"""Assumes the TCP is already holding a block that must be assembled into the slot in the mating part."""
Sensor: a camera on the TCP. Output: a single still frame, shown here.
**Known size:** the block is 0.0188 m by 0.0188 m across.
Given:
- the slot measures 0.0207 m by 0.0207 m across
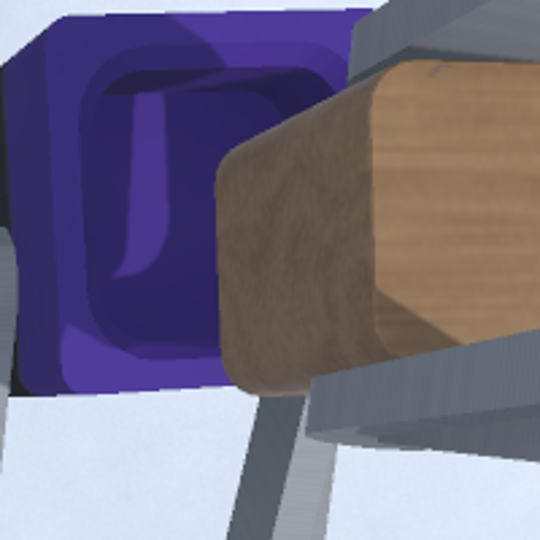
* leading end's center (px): [331, 269]
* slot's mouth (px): [228, 202]
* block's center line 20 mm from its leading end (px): [473, 223]
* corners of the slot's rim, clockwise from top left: [95, 68], [349, 60], [355, 328], [108, 343]
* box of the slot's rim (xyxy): [95, 60, 355, 343]
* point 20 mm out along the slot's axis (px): [330, 169]
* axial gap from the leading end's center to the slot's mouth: 6.8 mm
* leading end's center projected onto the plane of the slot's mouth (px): [297, 275]
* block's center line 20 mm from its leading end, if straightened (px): [454, 246]
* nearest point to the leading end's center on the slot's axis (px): [260, 191]
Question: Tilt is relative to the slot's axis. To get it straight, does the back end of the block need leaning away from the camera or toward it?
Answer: Toward the camera
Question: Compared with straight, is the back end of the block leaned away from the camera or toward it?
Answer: Away from the camera
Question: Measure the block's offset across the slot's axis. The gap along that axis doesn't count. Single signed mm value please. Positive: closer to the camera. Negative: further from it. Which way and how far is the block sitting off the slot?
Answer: -4.4
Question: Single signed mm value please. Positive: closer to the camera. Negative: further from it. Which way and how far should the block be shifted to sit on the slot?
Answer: 4.4
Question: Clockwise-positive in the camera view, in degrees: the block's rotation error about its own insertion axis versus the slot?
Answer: 1.7°
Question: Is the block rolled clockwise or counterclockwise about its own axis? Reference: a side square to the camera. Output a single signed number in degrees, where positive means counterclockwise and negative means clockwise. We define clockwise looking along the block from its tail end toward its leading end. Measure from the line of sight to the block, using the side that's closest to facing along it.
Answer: -15.4
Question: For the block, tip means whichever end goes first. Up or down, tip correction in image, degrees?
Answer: Up 3.2°
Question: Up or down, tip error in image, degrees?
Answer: Down 3.2°
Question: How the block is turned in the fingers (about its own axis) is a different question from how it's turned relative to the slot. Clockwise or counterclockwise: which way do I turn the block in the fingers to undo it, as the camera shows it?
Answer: clockwise
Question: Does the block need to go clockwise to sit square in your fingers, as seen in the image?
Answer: Yes
